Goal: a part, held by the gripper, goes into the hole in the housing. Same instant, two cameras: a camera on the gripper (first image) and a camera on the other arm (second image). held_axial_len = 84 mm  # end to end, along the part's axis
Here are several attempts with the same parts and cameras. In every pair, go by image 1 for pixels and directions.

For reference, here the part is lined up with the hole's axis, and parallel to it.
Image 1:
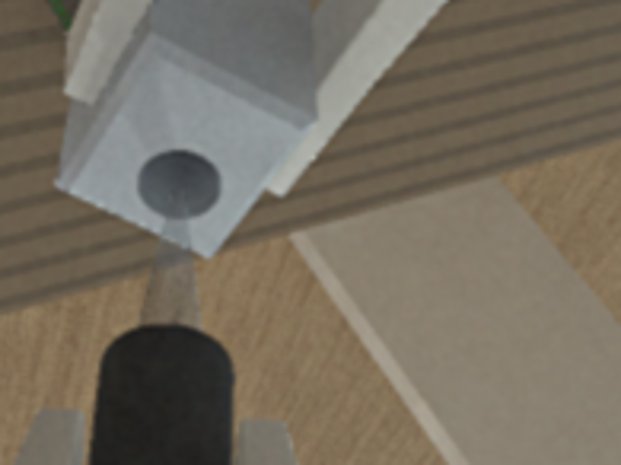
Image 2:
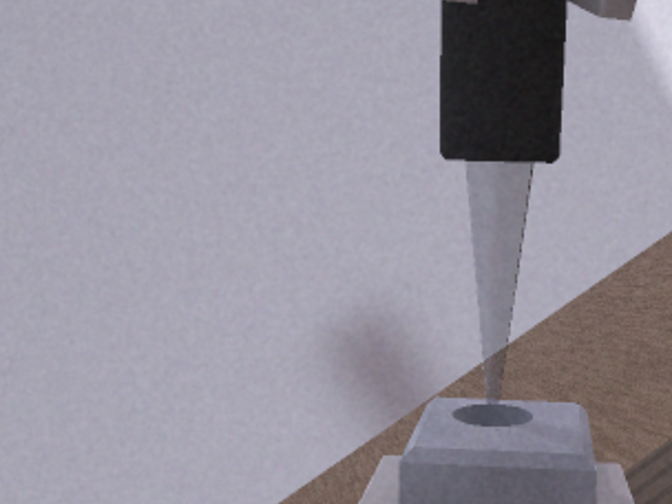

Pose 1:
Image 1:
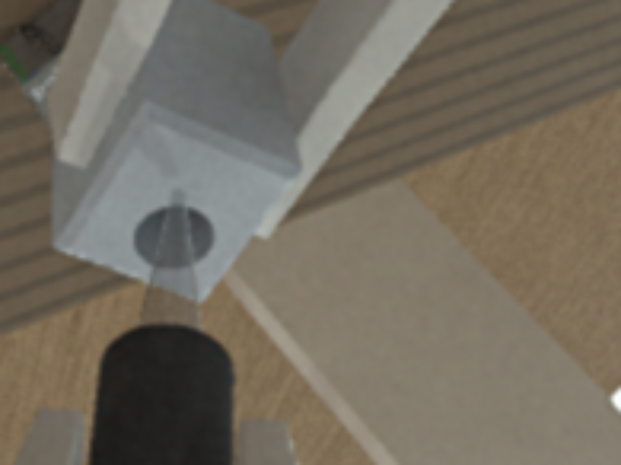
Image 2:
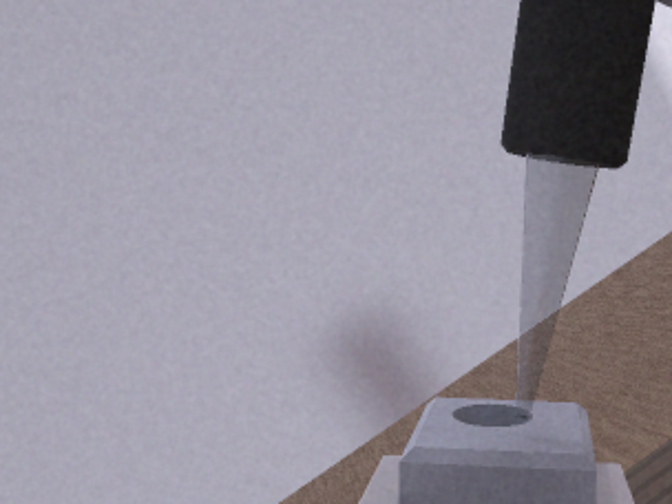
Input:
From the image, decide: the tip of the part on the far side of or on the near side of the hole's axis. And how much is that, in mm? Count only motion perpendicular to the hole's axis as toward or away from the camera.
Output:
near side, 12 mm
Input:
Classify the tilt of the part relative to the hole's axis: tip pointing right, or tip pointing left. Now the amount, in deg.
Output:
right, 7 degrees
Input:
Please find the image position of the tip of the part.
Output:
[178, 193]
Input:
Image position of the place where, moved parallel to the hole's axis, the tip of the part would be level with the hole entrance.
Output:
[177, 182]

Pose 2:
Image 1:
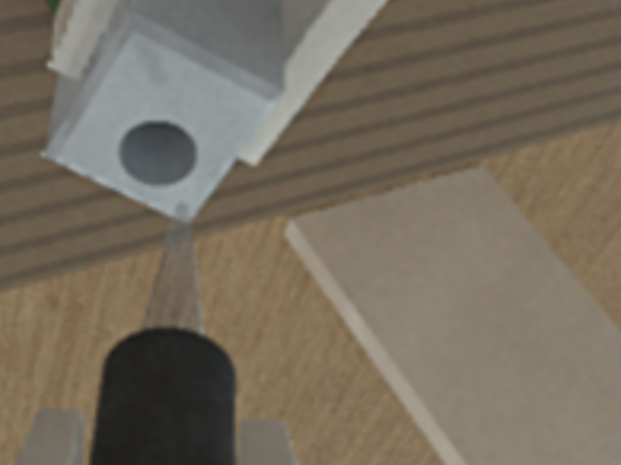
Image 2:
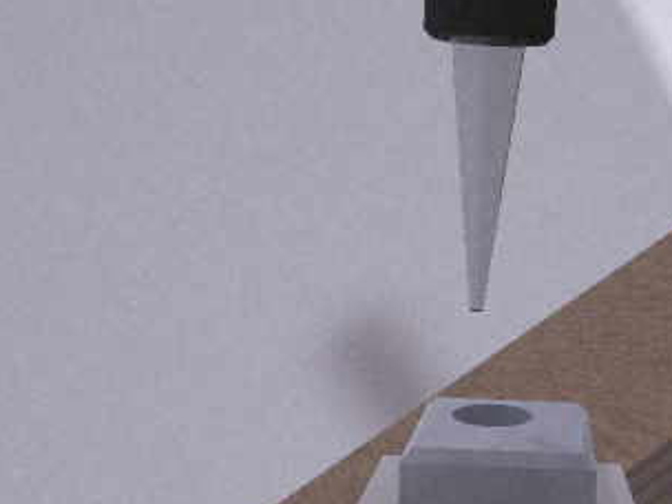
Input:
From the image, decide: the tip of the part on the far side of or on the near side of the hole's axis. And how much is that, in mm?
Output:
near side, 3 mm
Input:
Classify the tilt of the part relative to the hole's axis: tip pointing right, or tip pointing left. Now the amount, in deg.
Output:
right, 1 degree
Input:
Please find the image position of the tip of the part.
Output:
[182, 207]
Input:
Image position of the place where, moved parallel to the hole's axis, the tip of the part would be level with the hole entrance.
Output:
[186, 140]
